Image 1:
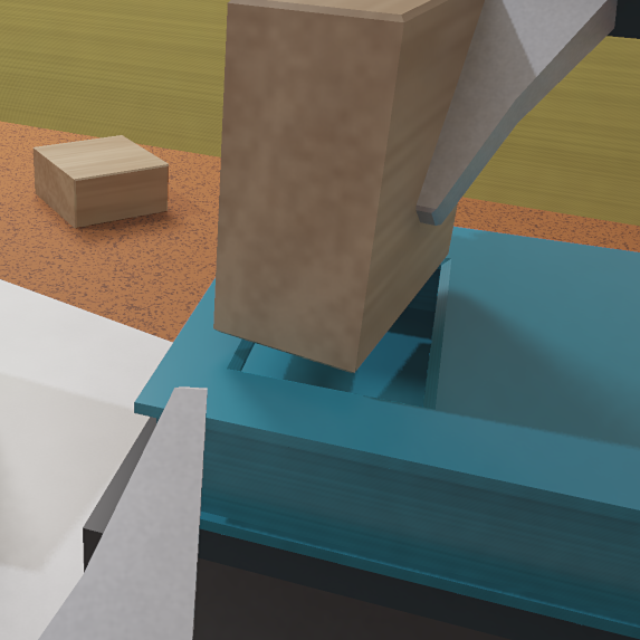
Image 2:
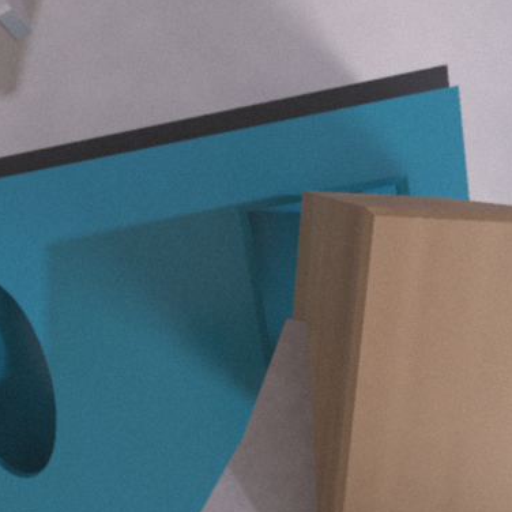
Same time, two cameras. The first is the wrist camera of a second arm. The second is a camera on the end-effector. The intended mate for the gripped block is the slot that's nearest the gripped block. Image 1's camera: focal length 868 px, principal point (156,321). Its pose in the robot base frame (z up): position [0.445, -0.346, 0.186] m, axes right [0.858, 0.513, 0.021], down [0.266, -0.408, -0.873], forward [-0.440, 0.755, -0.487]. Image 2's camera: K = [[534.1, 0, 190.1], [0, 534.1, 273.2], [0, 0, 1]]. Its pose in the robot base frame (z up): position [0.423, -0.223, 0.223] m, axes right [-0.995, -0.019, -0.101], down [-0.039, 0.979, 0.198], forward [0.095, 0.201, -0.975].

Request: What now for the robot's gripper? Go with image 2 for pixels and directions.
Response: Roll the gripped block 13 deg counterclockwise, as seen from its rear end. Shift the gripped block 2 mm left and 3 mm down in the image. Then slide it straight in.
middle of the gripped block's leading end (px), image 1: (339,292)
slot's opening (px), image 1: (352,306)
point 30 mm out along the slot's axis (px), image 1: (373,171)
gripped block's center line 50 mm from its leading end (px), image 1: (370,44)
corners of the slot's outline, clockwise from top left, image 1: (302,239), (442,260), (424,401), (239,365)
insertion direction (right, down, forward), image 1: [-0.02, 0.87, 0.49]
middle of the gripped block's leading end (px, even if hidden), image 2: (355,323)
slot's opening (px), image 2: (341,331)
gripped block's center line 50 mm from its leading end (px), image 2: (434,425)
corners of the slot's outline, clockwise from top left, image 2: (247,212), (398,184), (429,444), (290,461)
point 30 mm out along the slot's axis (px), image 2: (370,382)
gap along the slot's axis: 4 mm
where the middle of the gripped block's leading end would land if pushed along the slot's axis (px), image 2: (351,317)
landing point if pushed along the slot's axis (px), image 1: (337,310)
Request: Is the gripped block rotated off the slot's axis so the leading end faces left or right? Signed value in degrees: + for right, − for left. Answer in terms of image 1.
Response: 1
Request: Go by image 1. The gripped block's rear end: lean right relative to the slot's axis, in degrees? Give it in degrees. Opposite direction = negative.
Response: -1
